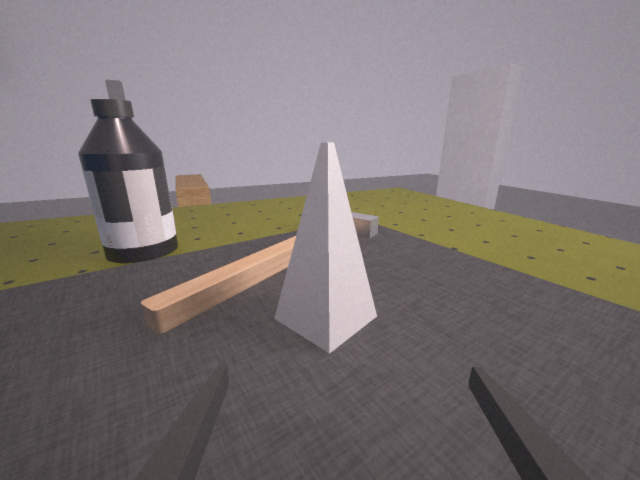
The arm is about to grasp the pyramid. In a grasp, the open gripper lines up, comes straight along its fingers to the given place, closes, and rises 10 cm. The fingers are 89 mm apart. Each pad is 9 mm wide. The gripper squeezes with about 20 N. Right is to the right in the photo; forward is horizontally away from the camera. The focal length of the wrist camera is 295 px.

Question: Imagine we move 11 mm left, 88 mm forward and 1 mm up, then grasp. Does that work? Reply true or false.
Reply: true
